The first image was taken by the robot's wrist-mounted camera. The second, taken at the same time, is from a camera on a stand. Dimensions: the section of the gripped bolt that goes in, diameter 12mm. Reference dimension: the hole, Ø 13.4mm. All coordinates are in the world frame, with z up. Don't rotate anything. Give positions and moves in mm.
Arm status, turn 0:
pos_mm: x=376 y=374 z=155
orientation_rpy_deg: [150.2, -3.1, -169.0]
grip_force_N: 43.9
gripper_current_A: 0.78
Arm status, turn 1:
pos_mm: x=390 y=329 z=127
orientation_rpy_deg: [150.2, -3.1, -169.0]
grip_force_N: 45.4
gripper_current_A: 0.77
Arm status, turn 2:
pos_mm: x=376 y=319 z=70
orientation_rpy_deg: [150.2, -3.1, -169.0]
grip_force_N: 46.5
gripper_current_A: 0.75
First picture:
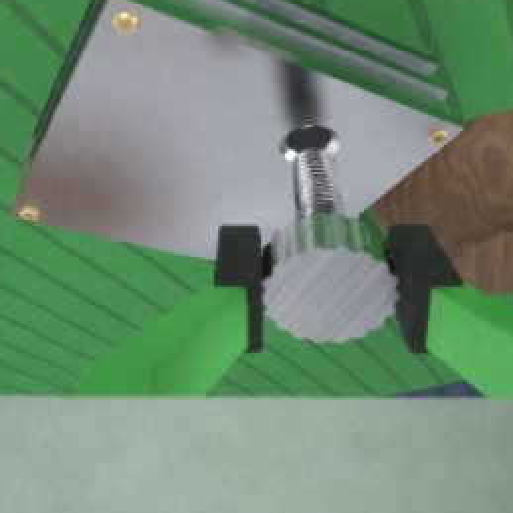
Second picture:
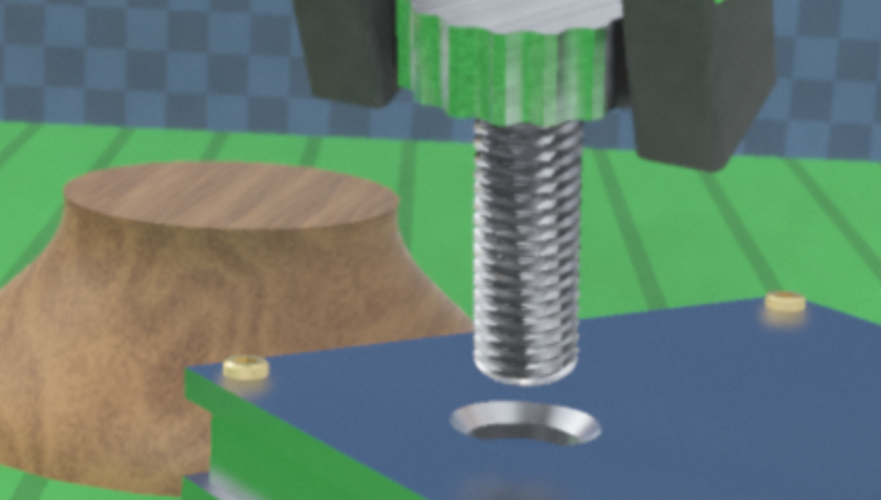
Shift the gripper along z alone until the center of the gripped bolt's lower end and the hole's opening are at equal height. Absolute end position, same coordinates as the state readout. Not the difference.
x=376 y=319 z=62
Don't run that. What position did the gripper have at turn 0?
x=376 y=374 z=155
